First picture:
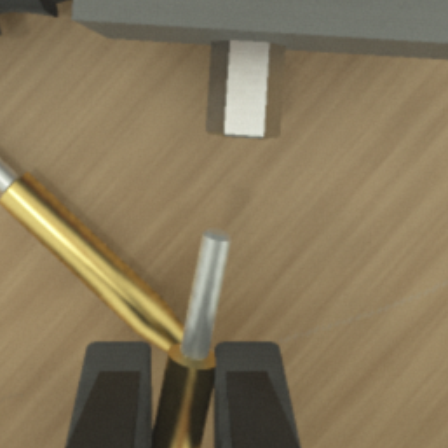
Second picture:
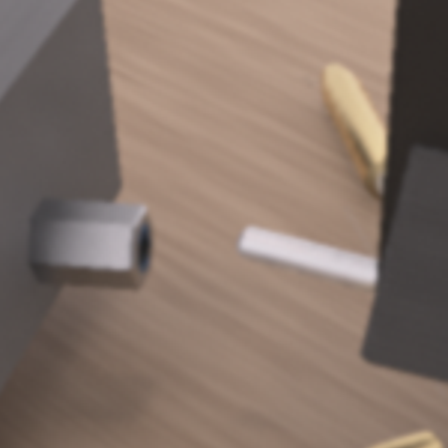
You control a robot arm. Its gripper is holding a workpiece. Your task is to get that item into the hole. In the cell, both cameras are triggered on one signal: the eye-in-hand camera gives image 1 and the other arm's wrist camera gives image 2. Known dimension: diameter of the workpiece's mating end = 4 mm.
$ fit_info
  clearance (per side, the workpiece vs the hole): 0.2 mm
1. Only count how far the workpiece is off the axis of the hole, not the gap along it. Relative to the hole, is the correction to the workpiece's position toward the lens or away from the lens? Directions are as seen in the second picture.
Away from the lens
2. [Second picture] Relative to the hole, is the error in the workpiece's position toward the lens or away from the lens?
Toward the lens
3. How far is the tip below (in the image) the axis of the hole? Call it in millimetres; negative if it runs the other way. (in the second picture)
-1.6
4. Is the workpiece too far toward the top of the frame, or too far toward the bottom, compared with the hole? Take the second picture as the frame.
Too far toward the top
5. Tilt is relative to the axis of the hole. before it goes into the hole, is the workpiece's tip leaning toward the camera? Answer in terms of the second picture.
no
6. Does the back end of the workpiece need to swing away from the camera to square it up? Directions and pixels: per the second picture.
Yes
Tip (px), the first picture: (217, 231)
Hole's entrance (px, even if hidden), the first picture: (242, 136)
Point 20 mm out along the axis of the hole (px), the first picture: (233, 279)
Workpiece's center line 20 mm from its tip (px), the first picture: (190, 369)
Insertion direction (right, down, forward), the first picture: [0.06, -1.00, 0.02]
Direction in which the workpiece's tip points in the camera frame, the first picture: [0.18, -0.98, -0.12]
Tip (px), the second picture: (241, 241)
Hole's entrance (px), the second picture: (144, 248)
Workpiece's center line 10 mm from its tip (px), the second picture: (320, 262)
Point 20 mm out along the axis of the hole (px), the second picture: (304, 259)
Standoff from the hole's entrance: 13.0 mm
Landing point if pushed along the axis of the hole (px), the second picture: (135, 234)
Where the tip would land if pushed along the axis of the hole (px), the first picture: (224, 136)
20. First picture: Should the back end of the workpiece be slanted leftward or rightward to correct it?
It should be slanted rightward.
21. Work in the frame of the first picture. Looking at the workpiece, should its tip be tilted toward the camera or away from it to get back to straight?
away
